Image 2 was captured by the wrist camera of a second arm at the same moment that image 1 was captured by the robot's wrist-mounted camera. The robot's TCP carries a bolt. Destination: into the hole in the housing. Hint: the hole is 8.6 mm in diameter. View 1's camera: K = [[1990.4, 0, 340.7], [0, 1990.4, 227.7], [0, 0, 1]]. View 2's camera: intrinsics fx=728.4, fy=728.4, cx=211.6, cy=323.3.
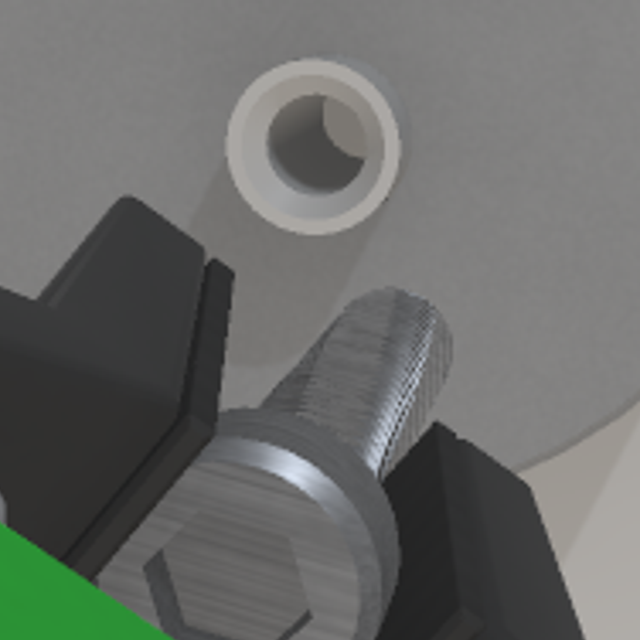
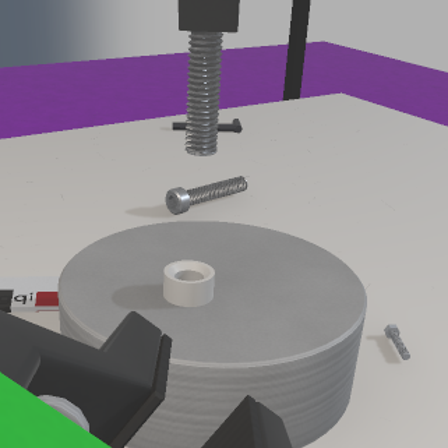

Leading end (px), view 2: x=200, y=151
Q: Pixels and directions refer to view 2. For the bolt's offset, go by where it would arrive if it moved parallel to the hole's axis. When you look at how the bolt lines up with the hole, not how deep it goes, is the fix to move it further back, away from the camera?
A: Yes
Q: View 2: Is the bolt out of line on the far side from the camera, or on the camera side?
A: On the camera side, 14.7 mm.
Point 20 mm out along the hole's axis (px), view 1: x=262, y=178
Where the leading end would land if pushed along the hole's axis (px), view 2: x=194, y=295
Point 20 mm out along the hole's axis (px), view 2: x=191, y=205
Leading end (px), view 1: x=392, y=347
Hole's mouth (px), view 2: x=189, y=271
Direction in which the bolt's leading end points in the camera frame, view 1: [0.17, -0.15, 0.97]
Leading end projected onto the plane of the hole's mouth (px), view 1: x=461, y=245
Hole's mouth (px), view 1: x=312, y=147
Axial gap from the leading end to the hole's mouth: 39.9 mm
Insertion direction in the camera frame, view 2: [-0.05, 0.86, 0.51]
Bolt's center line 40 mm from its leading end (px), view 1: x=261, y=541
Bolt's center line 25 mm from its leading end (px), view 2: x=205, y=42
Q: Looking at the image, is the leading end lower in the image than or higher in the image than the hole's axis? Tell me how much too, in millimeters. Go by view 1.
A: Lower, 7.9 mm
